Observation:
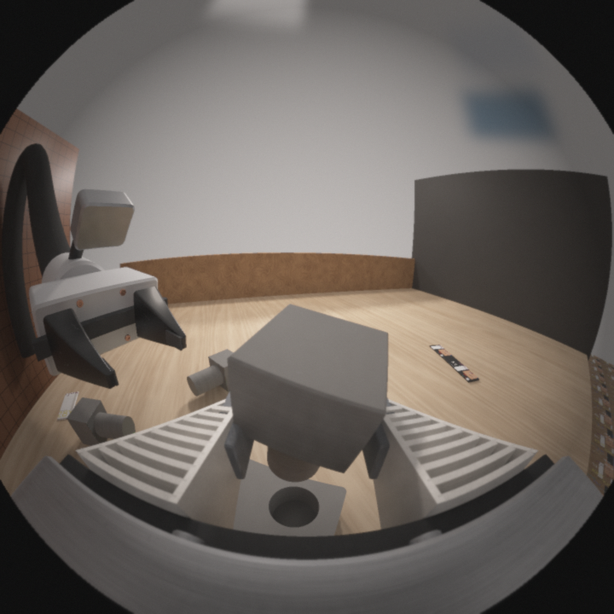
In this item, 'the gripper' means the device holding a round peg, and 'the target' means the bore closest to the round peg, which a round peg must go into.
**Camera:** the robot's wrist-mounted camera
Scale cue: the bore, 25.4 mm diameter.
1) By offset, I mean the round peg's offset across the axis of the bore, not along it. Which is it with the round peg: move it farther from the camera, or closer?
Move it closer to the camera, 9.5 mm.
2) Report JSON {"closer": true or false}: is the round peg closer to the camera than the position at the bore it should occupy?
{"closer": false}
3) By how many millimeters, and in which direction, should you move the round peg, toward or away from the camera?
9.5 mm toward the camera
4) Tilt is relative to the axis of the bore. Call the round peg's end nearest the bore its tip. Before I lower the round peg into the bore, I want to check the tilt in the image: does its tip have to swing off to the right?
Yes
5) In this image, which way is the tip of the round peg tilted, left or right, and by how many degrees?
Left, 6.8 degrees
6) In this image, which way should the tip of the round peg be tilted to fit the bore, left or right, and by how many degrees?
Right, 6.8 degrees
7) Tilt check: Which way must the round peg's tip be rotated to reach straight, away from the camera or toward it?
The tip must be rotated 8.4° toward the camera.
